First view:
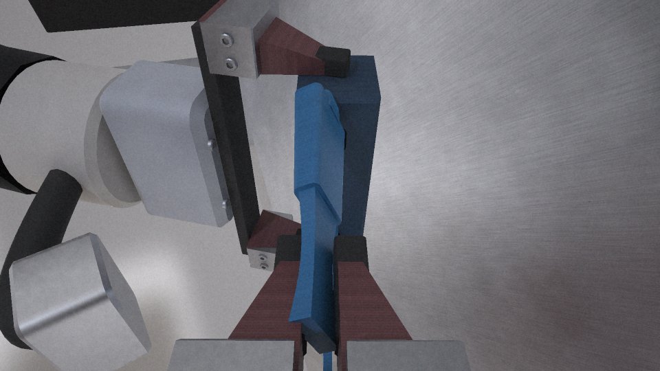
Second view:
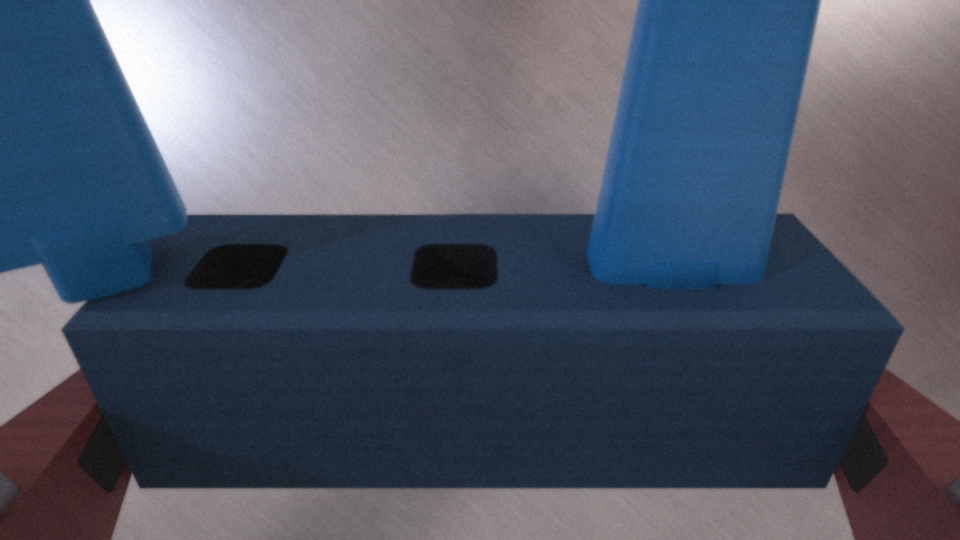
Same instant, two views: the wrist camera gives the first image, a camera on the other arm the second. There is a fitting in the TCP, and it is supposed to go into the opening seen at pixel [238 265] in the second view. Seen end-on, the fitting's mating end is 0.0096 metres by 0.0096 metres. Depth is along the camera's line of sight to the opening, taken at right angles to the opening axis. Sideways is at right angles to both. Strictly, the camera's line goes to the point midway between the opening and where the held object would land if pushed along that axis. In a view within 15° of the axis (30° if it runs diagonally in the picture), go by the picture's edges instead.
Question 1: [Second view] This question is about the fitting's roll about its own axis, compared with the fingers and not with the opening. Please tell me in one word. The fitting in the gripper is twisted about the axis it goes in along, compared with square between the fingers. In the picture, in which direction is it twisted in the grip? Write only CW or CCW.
CCW
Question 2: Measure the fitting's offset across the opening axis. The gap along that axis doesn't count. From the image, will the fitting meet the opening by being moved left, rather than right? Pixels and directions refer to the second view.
No
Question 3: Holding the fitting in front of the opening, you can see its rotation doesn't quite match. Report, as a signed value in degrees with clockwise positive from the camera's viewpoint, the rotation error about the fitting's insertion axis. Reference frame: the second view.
-25 degrees
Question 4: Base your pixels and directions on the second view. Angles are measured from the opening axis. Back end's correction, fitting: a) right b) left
a
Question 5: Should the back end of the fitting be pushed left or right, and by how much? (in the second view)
Right, 2°
